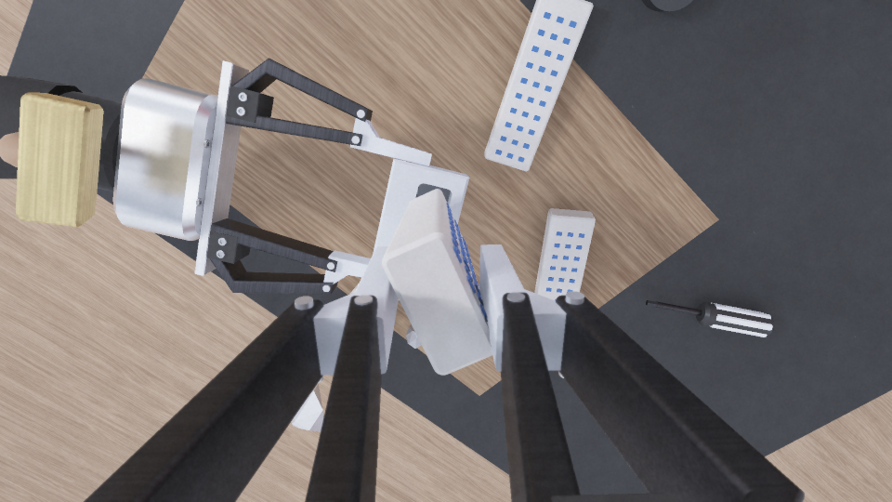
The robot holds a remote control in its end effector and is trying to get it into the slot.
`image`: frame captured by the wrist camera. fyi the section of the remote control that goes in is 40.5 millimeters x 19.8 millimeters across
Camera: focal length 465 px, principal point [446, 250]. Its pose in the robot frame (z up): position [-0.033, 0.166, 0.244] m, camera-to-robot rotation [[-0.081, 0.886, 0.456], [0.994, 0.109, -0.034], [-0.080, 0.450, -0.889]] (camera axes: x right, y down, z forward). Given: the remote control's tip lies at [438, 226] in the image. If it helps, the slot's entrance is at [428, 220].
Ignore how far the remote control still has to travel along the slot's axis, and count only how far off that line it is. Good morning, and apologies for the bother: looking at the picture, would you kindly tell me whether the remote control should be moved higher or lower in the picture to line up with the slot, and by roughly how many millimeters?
Higher, by 1.6 mm
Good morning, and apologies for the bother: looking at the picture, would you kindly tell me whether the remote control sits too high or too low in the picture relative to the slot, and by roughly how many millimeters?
Too low, by 1.6 mm
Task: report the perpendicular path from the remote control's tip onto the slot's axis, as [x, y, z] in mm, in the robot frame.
[-1.0, -6.4, 0.2]
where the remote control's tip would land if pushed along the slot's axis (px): [438, 222]
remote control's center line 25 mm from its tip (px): [439, 235]
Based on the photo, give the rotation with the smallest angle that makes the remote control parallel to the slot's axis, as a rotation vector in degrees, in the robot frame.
[0, 0, 0]
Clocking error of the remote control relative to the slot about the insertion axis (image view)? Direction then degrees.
CCW 38 deg
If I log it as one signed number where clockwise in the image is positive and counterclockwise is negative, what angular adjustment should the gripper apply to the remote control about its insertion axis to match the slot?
38°
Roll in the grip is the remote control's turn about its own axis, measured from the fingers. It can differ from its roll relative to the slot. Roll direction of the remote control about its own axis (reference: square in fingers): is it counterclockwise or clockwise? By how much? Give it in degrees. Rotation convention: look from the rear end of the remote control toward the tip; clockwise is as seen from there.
24° counterclockwise
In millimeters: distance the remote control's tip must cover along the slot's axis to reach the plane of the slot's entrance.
Unclear from nearly end-on: about 0 to 26 mm. A side view would settle it.
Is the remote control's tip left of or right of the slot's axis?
right
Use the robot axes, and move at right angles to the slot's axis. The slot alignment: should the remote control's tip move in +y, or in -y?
-y
